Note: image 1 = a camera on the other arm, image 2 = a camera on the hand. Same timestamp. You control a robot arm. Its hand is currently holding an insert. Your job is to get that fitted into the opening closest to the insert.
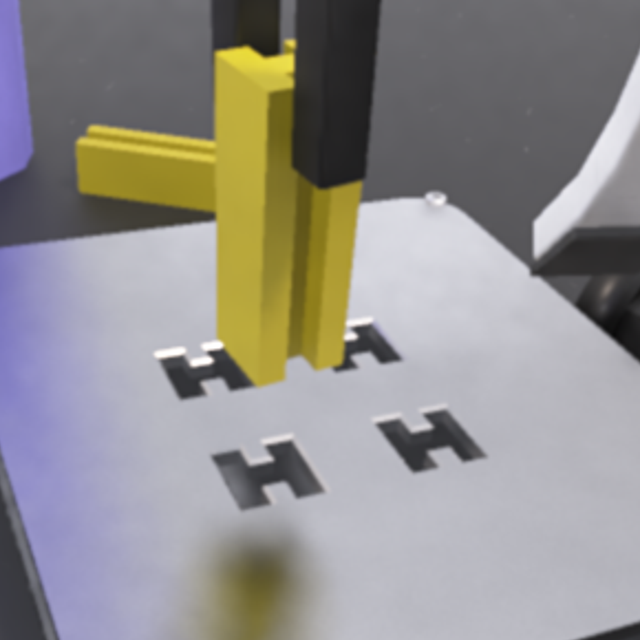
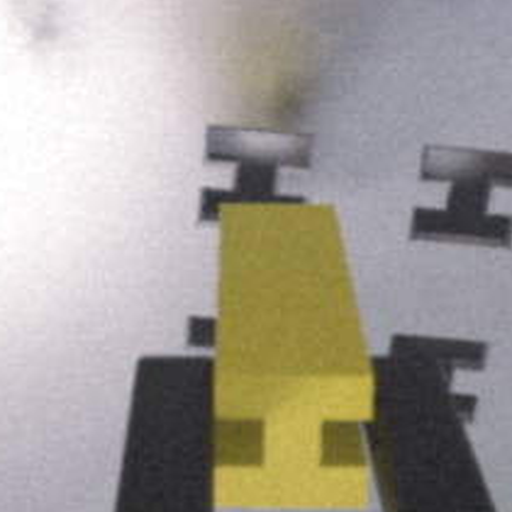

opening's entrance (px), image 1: x=268, y=470
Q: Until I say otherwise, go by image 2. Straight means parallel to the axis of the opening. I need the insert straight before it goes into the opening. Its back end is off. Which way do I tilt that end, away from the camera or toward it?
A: Away from the camera.
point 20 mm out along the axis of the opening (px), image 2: x=259, y=225
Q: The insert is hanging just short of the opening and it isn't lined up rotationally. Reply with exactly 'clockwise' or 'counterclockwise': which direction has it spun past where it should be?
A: counterclockwise
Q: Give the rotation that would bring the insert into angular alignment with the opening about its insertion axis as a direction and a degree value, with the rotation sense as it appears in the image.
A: clockwise 6 deg
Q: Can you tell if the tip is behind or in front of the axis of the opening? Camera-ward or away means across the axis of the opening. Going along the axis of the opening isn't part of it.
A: behind
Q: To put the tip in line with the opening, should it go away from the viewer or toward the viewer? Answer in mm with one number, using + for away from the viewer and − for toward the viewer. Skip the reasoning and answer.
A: -1
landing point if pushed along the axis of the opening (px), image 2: x=270, y=187
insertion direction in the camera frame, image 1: [-0.05, 0.72, 0.70]
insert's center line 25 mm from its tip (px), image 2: x=282, y=325
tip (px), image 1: x=278, y=351
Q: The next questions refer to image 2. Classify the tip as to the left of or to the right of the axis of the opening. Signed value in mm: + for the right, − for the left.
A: 3
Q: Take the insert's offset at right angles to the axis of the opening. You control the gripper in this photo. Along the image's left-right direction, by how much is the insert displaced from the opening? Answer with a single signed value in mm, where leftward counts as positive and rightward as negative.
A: -3 mm
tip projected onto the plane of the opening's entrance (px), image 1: x=268, y=462
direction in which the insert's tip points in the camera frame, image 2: [0.01, -0.33, 0.94]
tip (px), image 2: x=276, y=256
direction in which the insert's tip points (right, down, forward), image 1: [-0.01, 0.70, 0.71]
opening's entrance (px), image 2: x=256, y=181
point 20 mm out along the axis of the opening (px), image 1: x=275, y=397
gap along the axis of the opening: 30 mm
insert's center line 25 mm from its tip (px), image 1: x=284, y=238
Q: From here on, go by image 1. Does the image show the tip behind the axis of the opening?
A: yes
